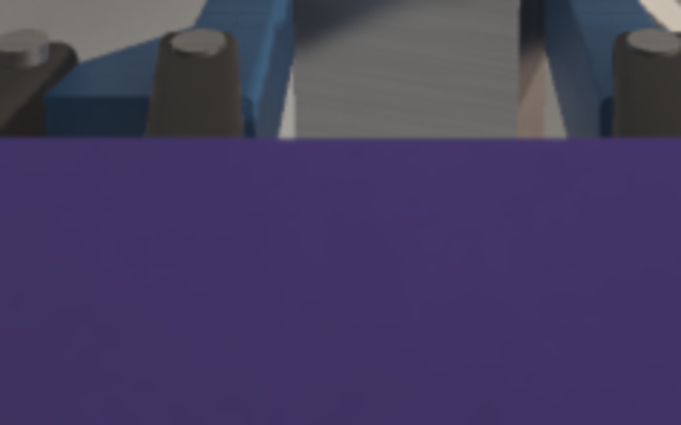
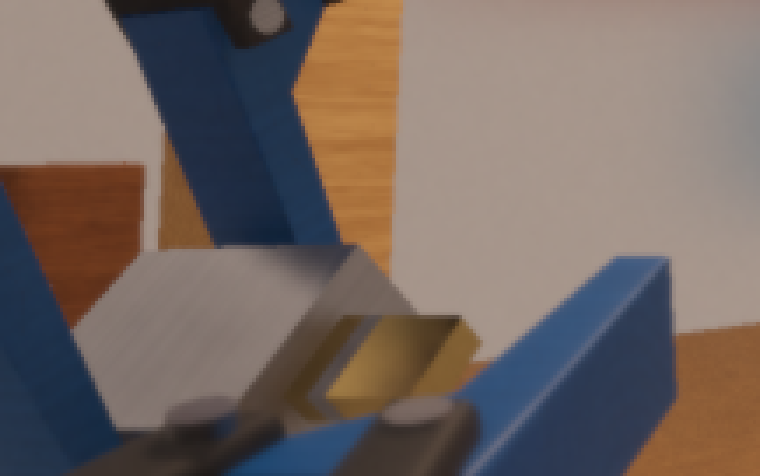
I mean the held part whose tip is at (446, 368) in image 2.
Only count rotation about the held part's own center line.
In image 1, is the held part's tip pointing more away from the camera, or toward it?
Away
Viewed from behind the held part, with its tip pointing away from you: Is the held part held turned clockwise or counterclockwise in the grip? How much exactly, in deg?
19.4° clockwise
